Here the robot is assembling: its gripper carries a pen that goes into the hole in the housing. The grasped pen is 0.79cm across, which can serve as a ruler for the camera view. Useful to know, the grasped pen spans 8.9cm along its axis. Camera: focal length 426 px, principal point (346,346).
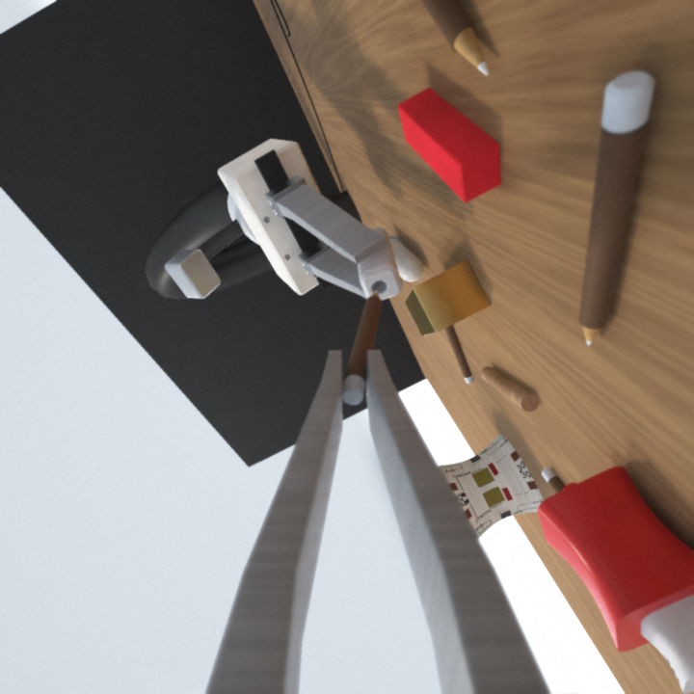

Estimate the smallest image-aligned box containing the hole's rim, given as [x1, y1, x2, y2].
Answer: [371, 281, 387, 294]

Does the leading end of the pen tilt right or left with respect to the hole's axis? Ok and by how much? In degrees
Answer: 10° right

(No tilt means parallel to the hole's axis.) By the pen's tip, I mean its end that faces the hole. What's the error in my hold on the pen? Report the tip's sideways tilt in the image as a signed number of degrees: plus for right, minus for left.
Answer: 10°

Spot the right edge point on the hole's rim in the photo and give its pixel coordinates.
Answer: (387,286)

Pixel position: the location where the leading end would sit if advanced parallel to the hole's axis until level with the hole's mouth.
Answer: (375,282)

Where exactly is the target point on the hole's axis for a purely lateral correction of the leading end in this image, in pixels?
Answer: (381,296)

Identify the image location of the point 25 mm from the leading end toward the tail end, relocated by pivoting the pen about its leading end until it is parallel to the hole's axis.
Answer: (382,322)

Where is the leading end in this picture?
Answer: (376,291)

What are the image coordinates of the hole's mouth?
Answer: (379,287)

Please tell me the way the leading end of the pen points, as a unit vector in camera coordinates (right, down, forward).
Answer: [0.16, -0.52, 0.84]

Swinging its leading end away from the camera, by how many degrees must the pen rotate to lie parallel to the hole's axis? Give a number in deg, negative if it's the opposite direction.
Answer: -14

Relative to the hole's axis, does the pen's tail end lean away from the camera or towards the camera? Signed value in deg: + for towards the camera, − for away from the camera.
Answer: 14

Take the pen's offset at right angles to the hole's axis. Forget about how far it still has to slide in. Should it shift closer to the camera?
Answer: No

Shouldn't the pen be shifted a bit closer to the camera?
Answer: No

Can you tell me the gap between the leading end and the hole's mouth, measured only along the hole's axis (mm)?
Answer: 8.1

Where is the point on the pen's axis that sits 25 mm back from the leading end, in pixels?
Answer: (371,312)

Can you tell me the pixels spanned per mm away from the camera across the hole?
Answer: 1.5
